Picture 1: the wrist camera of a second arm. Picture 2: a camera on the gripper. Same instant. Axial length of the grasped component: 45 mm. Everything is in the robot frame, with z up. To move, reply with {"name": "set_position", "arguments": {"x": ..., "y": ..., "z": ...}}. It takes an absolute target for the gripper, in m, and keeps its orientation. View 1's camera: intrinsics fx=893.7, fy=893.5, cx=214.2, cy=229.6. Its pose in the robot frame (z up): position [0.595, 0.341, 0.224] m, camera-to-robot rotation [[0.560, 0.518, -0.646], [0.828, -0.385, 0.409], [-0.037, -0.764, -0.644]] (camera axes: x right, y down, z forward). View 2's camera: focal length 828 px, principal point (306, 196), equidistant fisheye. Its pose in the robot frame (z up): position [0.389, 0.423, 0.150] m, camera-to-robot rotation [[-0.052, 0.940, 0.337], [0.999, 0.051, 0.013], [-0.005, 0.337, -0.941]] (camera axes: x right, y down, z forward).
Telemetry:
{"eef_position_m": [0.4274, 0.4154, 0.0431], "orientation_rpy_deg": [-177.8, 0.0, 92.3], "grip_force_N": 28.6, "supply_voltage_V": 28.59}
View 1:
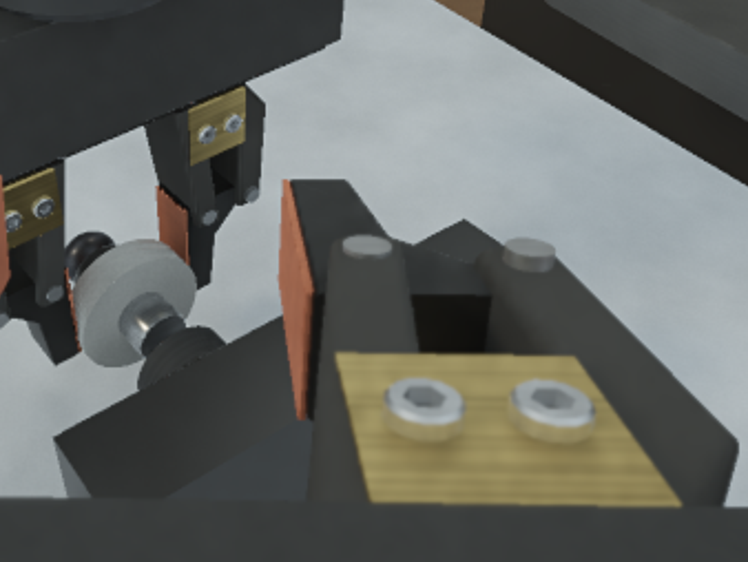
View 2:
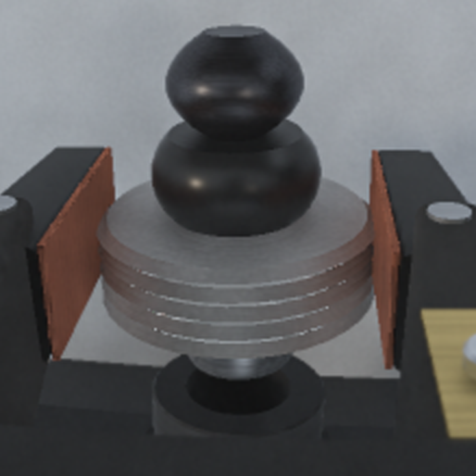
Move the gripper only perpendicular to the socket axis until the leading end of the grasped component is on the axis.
{"name": "set_position", "arguments": {"x": 0.4274, "y": 0.4150, "z": 0.0398}}
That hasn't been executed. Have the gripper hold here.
{"name": "set_position", "arguments": {"x": 0.4274, "y": 0.4154, "z": 0.0431}}
